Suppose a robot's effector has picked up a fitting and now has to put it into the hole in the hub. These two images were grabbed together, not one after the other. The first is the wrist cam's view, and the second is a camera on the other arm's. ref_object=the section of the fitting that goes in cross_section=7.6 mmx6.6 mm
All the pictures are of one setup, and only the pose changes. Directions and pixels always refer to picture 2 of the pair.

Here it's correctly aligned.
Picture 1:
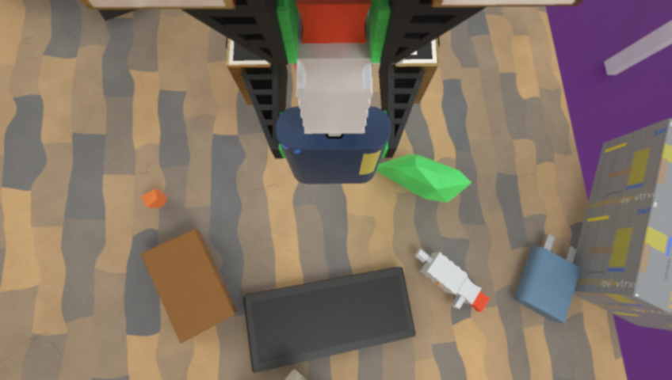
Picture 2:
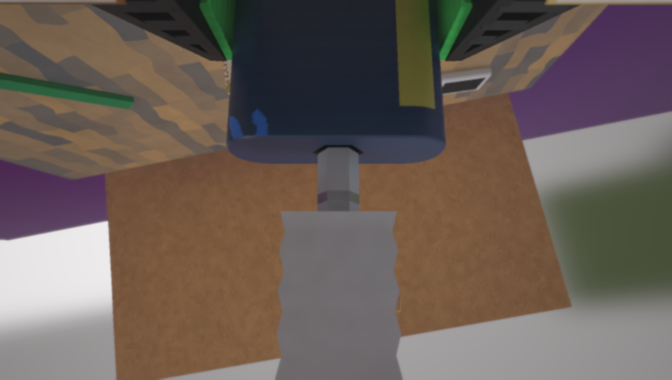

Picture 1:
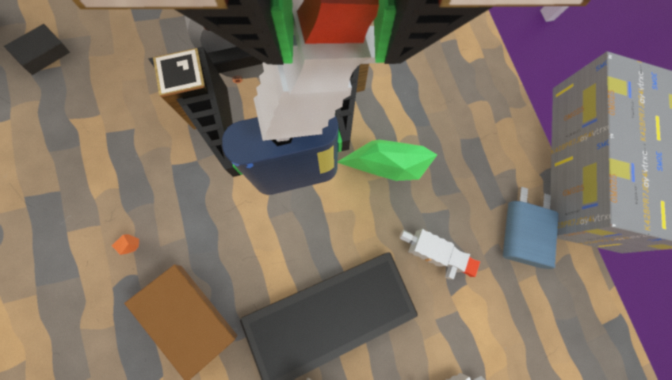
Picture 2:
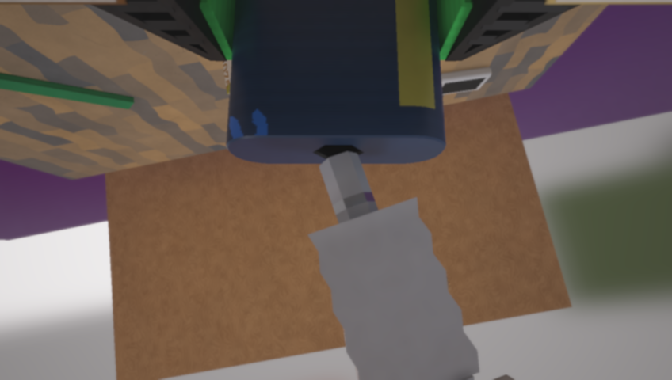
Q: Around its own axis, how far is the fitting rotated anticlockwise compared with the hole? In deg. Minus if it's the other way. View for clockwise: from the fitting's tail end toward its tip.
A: 0
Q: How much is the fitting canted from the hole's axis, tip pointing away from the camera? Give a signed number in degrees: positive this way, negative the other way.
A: -1
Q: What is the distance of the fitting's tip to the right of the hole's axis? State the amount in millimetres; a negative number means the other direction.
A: 0.0
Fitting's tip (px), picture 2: [338, 159]
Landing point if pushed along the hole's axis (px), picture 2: [338, 152]
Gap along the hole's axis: 1.3 mm

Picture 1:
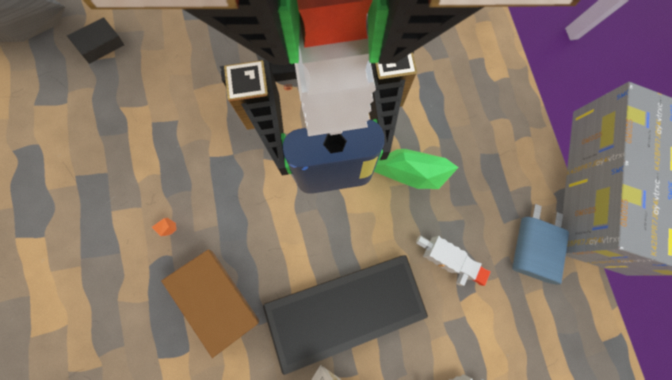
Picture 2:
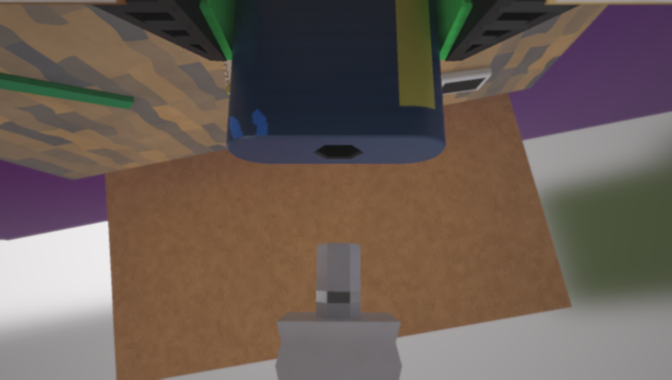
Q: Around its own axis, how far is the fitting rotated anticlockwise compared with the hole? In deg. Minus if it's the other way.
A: 0
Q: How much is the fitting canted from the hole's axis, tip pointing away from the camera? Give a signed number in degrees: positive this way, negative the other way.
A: 0
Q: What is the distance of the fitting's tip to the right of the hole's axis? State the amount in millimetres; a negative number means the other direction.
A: 0.0
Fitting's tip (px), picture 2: [338, 244]
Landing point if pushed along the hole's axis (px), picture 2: [338, 152]
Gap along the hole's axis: 17.0 mm

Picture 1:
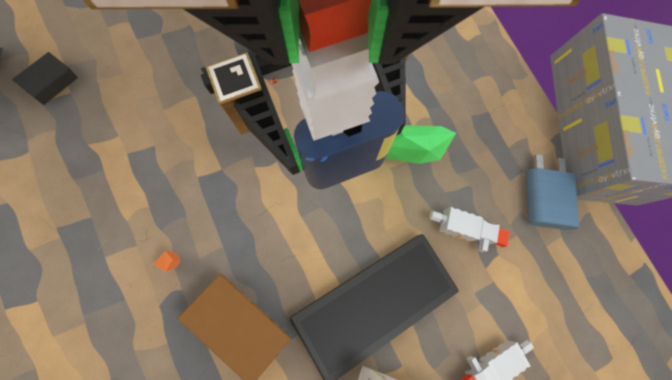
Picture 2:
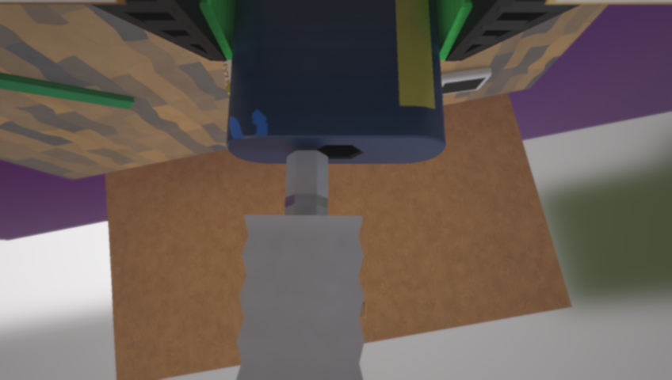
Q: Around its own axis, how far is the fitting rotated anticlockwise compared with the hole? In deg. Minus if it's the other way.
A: -2
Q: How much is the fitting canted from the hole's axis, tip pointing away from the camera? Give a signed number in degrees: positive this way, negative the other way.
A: 0
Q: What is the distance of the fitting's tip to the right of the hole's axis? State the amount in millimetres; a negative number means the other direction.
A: -5.7
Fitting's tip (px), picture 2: [307, 155]
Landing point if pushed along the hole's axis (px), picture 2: [307, 150]
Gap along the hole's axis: 1.0 mm

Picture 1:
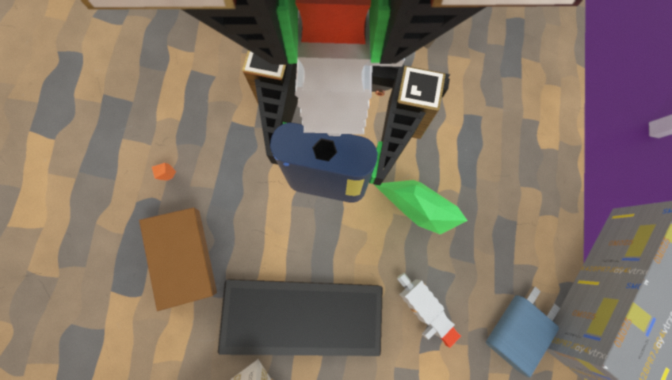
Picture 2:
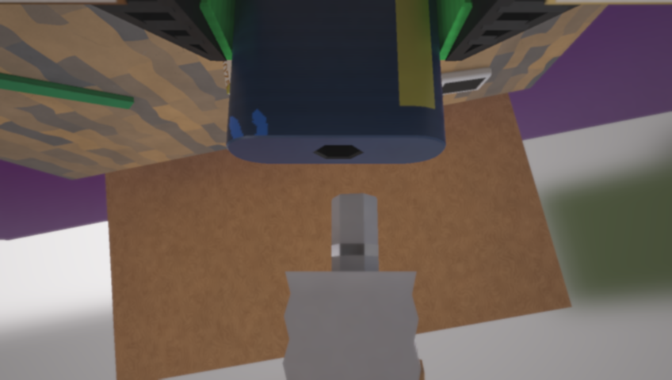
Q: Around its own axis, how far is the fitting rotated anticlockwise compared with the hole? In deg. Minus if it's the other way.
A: +10
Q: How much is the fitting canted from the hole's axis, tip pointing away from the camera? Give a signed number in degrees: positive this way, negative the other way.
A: 0
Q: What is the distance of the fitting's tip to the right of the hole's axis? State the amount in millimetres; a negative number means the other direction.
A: +2.7
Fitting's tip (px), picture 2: [354, 197]
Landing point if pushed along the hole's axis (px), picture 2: [353, 142]
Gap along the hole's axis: 9.7 mm
